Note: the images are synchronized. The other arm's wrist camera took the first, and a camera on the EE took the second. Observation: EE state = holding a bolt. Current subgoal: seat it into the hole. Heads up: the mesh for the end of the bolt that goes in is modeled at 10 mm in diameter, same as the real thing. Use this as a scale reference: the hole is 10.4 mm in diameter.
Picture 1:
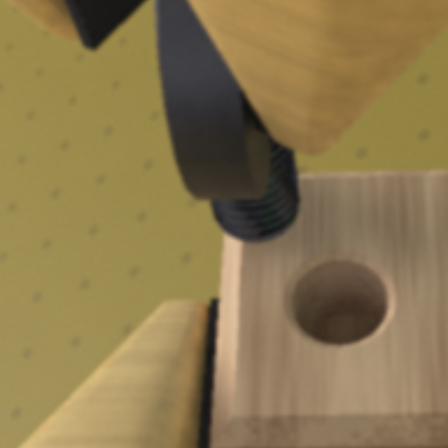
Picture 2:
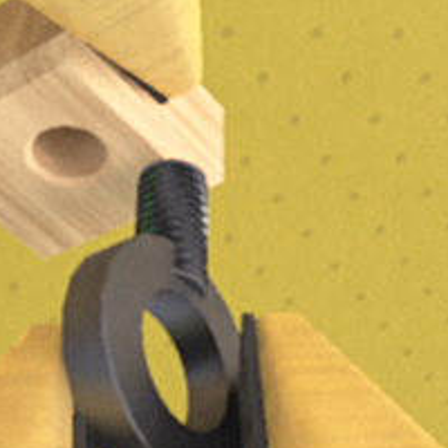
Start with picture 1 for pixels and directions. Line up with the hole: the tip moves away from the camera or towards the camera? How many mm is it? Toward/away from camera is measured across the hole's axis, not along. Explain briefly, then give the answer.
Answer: Picture 1: tip at (257, 207), hole at (339, 297)
Picture 2: tip at (172, 180), hole at (68, 156)
Let g be the gap along the axis, d the offset away from picture 1's camera, and s the offset to the right in picture 1
s ≈ -7.6 mm
In picture 1 it looks 10.6 mm out along the axis: 0.49 g + 0.87 d + 0.06 s = 10.6
In picture 2 it looks 1.4 mm out along the axis: 0.74 g + 0.41 d + 0.53 s = 1.4
Solving: g = 0.4 mm, d = 12.5 mm
=> towards, 12.5 mm
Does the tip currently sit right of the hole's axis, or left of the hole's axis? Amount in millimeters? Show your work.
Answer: Tip at (257, 207), hole at (339, 297)
Gap along the axis ≈ 0.4 mm
Pushed straight in, it lands at (257, 209)
Its miss has a component of 70.3 px left
Scale that way ≈ 9.22 px/mm
Offset = 70.3 / 9.22 = 7.6 mm
=> left, 7.6 mm
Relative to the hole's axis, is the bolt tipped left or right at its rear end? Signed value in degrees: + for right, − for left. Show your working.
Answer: Tip at (257, 207)
20 mm back along its center line: (235, 88)
If it were straight, that would be at (235, 88)
The difference has a component of 0.0 px right
At about 10.5 px/mm, that's 0.0 / 10.5 = 0.0 mm
Its rear end leans asin(0.0 / 20) = 0° that way
=> 0
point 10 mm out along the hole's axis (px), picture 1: (336, 247)
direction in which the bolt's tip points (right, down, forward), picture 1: [0.02, 0.54, 0.84]
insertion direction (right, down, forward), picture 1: [0.02, 0.54, 0.84]
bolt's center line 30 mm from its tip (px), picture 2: (166, 368)
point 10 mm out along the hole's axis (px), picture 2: (61, 213)
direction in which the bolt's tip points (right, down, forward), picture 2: [0.05, -0.79, 0.61]
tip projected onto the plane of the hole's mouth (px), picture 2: (172, 178)
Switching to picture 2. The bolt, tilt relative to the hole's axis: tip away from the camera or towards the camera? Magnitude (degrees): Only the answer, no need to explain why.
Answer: 0 degrees
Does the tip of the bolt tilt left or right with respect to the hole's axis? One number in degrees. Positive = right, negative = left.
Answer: 0
